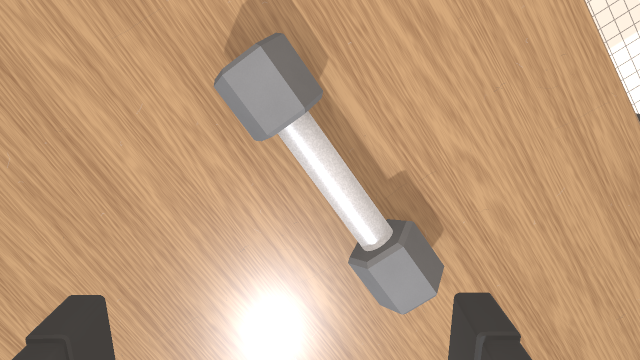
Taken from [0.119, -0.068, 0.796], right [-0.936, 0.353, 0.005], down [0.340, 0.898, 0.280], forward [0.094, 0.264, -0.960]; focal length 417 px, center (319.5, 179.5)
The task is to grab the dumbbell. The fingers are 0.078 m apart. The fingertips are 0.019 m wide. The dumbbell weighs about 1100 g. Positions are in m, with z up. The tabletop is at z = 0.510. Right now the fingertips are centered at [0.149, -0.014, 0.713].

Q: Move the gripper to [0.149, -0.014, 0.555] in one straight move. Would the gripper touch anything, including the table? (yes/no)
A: no

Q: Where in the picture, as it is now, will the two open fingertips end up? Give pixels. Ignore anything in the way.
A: [238, 166] and [369, 165]

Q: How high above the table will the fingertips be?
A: 0.045 m

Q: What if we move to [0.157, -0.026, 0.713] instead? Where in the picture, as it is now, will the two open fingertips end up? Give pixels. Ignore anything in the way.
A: [54, 302] and [400, 300]

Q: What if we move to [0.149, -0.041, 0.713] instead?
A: [49, 232] and [414, 230]

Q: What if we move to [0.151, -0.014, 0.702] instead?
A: [128, 309] and [429, 307]
